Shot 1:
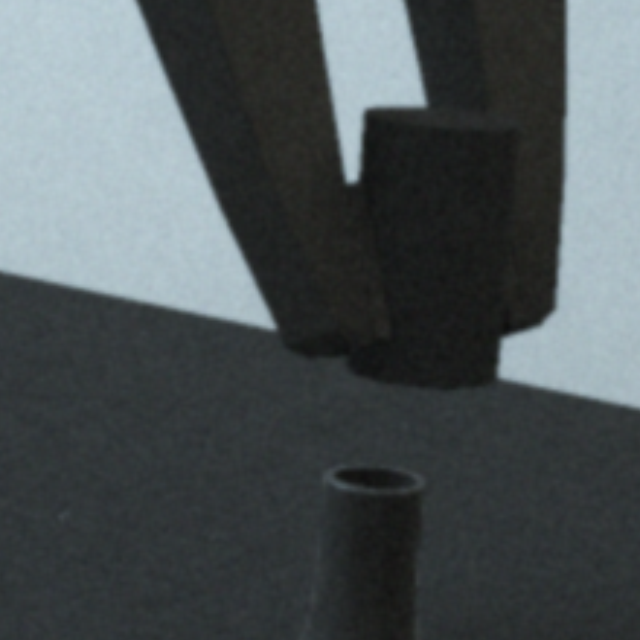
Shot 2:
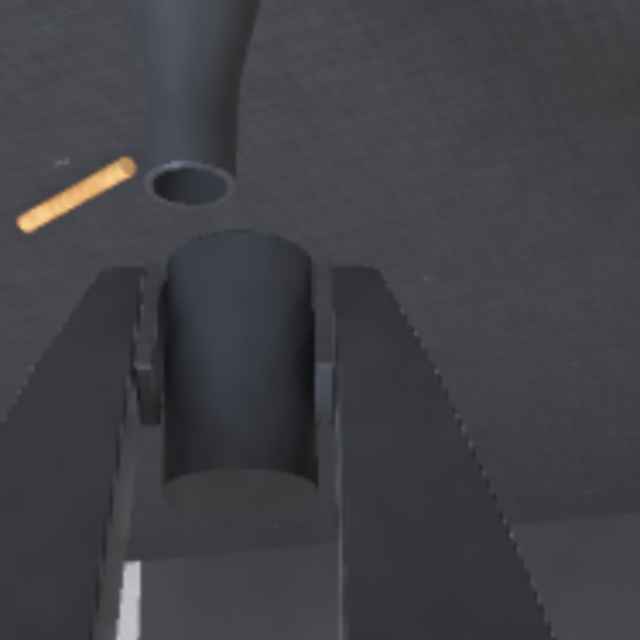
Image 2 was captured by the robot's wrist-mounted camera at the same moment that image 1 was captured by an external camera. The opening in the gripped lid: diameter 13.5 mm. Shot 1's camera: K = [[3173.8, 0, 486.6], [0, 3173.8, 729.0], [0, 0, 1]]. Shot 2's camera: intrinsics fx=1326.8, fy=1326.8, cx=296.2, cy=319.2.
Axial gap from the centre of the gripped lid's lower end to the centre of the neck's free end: 0.012 m
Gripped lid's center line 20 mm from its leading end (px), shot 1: [435, 204]
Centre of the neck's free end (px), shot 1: [375, 478]
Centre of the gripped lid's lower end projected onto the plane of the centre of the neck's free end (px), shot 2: [241, 181]
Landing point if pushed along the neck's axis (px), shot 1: [412, 469]
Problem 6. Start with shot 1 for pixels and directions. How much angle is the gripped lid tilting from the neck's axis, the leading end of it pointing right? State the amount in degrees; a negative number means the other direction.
1
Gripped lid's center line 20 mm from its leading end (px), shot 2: [240, 412]
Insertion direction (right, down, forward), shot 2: [-0.01, -0.92, 0.39]
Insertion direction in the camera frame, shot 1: [-0.10, 0.94, 0.33]
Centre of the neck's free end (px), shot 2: [189, 186]
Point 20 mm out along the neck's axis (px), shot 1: [390, 312]
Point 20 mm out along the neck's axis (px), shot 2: [185, 327]
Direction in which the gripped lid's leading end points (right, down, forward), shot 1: [-0.09, 0.95, 0.31]
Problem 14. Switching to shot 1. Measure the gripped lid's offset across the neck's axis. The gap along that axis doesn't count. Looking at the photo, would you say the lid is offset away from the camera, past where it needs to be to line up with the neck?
Yes
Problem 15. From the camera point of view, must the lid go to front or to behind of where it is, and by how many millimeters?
To front, 6 mm
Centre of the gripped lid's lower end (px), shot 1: [421, 372]
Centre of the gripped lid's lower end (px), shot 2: [240, 264]
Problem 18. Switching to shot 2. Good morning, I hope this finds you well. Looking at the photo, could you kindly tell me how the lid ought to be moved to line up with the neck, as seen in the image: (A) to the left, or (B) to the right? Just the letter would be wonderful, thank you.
A
